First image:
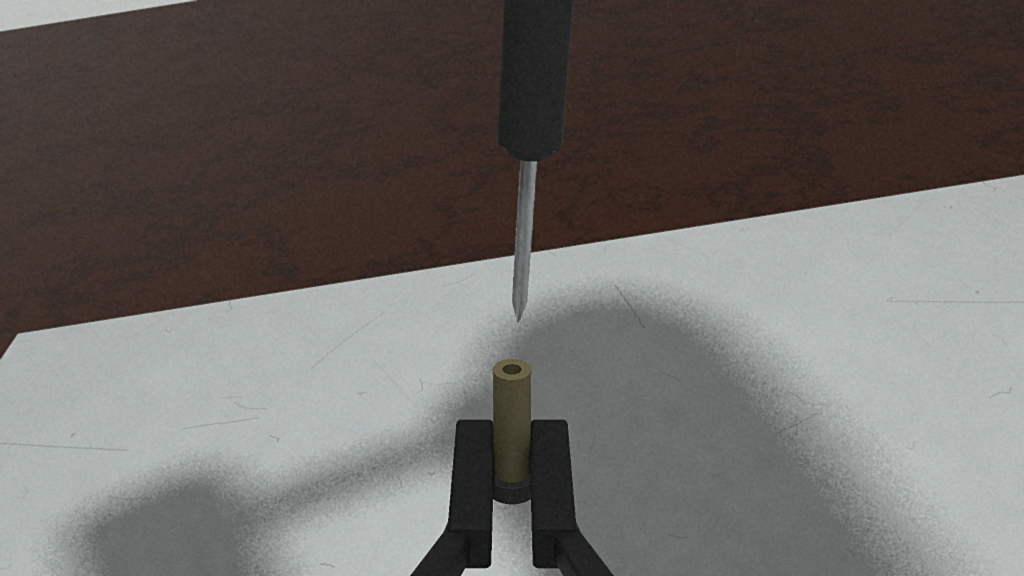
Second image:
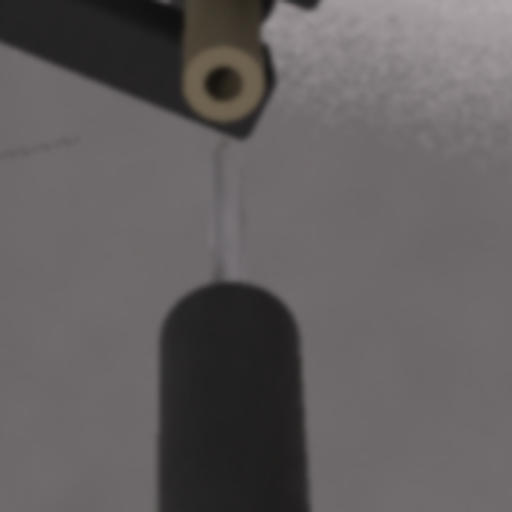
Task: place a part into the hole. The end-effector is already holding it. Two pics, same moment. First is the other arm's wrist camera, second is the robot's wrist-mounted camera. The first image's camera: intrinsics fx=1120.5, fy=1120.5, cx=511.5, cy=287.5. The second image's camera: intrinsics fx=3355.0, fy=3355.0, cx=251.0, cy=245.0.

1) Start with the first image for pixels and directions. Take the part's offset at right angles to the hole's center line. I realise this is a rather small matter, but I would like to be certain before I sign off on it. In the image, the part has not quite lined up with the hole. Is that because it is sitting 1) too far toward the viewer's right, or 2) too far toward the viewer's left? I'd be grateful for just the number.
1

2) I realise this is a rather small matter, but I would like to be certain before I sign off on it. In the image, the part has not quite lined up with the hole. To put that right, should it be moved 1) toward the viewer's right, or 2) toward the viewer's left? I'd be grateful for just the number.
2

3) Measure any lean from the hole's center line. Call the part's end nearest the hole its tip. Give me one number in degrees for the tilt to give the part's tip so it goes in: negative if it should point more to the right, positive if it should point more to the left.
-3°

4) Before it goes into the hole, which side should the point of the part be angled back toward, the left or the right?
It should be angled back toward the right.

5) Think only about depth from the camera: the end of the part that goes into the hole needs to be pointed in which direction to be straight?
Away from the camera

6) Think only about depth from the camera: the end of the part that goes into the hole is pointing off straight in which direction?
Toward the camera

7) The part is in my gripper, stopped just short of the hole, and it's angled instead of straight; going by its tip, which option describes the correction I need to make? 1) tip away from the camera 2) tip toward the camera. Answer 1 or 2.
1
